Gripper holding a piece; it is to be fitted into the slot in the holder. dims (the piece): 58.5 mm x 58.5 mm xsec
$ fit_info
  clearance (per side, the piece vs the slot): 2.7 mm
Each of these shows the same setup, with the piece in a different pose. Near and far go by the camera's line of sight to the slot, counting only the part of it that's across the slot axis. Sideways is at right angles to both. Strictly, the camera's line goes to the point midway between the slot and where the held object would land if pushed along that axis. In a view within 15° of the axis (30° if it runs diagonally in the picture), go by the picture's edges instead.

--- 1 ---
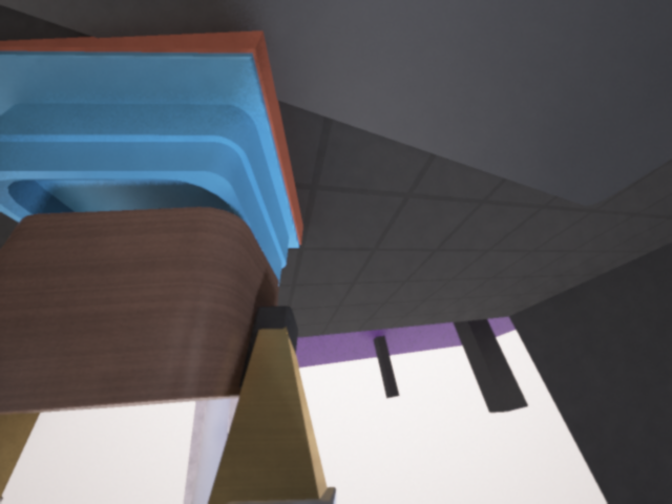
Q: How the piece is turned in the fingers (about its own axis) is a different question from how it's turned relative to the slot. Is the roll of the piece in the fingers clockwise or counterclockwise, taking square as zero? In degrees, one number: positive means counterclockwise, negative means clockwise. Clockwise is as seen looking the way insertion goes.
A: -0.1

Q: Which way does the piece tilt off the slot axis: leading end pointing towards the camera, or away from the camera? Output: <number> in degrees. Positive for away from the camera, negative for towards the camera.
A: -0.8

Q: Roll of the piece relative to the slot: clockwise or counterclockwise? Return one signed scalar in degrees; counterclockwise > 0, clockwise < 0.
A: 0.0
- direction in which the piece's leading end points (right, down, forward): [-0.07, -0.88, 0.48]

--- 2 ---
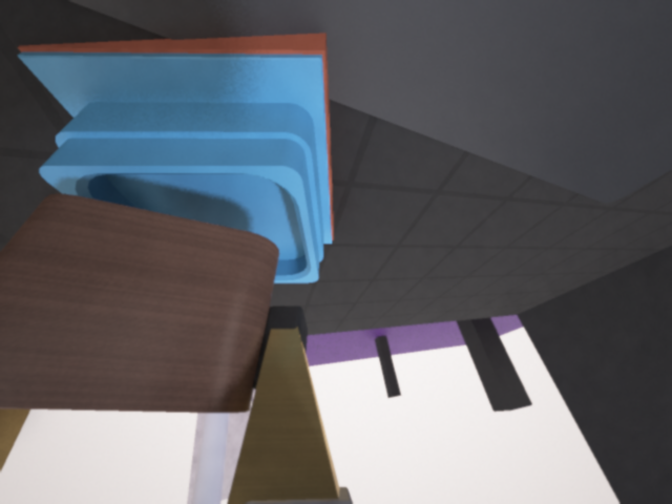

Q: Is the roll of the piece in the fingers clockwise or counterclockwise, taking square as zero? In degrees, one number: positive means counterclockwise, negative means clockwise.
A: -18.3

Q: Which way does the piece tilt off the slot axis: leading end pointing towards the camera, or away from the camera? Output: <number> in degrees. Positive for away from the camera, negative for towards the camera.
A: -3.7

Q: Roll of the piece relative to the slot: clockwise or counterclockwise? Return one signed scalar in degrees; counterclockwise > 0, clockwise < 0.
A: -18.4
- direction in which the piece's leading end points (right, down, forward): [0.04, -0.87, 0.49]

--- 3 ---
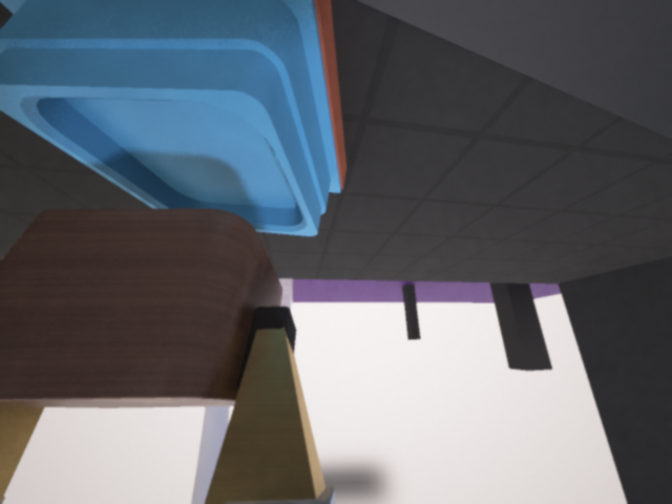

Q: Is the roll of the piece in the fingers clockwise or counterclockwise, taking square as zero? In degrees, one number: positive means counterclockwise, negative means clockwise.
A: 0.0

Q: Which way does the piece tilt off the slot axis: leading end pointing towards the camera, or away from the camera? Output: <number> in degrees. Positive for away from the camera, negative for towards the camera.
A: +15.3

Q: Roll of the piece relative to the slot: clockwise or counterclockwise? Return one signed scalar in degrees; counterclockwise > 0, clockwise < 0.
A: -4.2
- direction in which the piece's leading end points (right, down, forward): [-0.02, -0.85, 0.53]

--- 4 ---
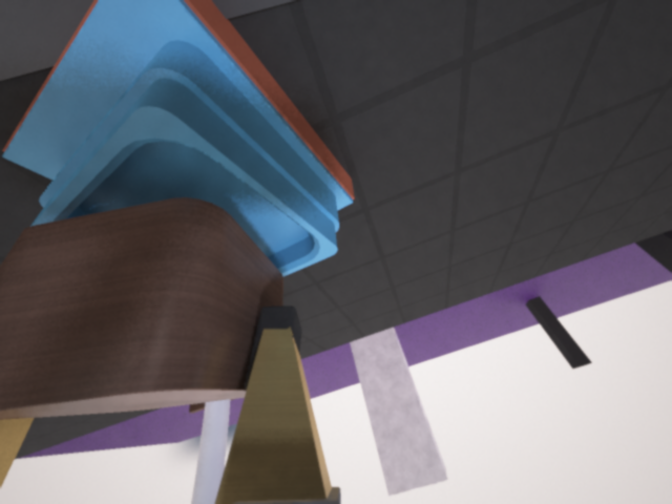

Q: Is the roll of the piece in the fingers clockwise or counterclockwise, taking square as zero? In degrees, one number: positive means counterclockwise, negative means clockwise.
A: +9.3

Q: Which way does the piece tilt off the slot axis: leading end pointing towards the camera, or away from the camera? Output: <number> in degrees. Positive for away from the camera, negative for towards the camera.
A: -2.3

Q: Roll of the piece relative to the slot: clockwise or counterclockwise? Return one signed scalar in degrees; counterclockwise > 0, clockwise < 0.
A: -22.6
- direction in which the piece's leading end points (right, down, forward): [-0.11, -0.86, 0.49]

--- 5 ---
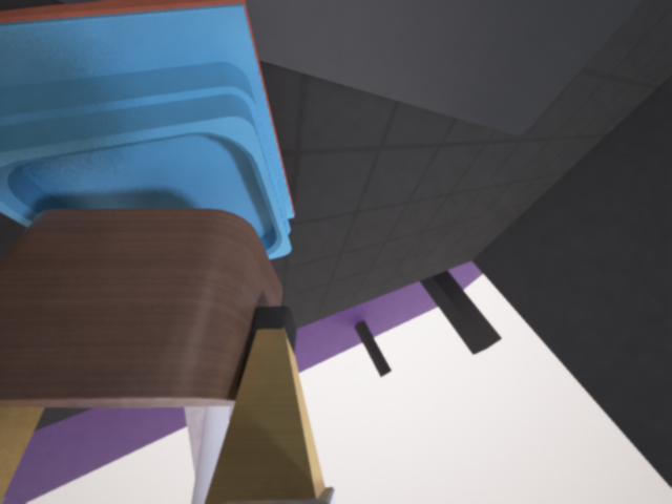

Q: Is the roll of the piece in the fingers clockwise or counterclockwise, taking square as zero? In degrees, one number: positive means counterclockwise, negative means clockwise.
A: 0.0

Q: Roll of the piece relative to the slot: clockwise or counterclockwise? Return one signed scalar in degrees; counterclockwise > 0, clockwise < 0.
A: 0.0
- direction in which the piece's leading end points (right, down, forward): [-0.02, -0.85, 0.53]

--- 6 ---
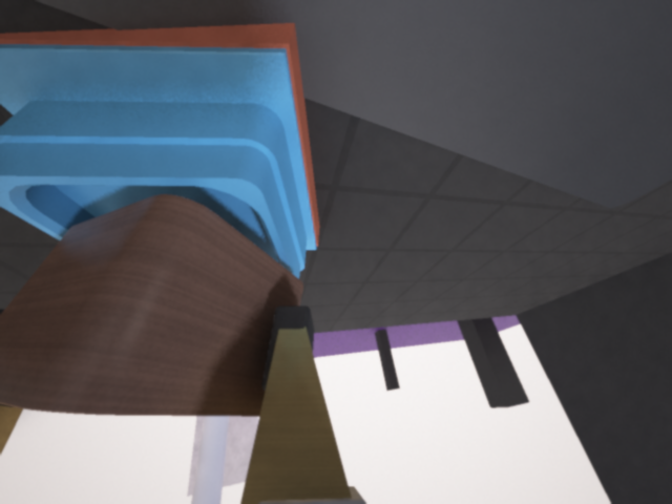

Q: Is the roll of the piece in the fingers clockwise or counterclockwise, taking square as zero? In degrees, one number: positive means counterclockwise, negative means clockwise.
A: +24.7

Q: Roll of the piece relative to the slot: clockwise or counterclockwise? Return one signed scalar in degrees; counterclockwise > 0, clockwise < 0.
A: +24.7
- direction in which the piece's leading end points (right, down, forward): [0.09, -0.86, 0.51]

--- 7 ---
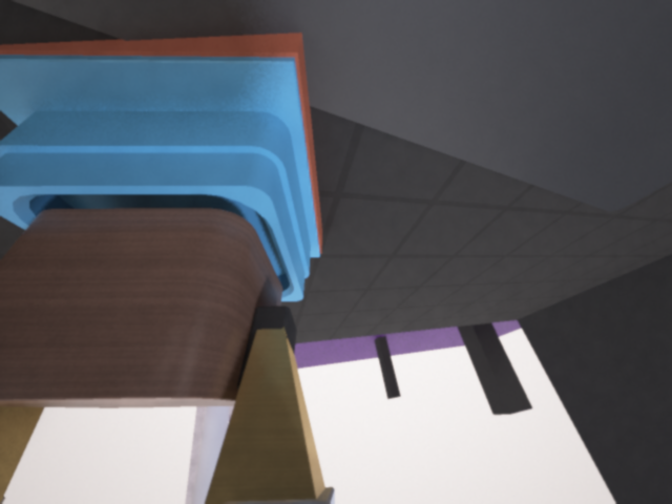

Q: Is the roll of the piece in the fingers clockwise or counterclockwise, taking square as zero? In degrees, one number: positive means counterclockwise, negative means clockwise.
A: 0.0

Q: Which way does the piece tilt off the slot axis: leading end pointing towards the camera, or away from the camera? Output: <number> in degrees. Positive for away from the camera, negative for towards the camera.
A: 0.0

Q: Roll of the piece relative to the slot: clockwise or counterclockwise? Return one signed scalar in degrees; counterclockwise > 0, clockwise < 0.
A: 0.0
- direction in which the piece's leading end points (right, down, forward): [-0.02, -0.85, 0.53]

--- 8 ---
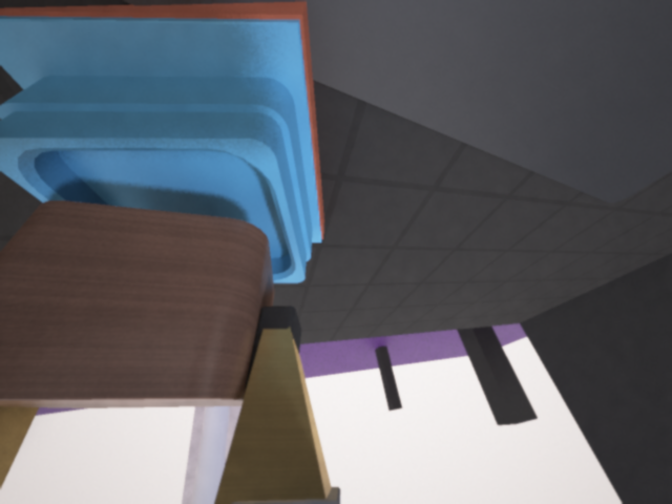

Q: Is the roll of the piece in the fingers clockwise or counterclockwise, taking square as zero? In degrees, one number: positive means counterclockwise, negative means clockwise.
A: -10.0

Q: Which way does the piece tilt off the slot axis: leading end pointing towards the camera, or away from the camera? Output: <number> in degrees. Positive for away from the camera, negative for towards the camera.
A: -1.7

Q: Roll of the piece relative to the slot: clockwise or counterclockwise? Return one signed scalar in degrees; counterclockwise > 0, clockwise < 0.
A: -10.0
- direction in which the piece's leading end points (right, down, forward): [-0.02, -0.85, 0.53]
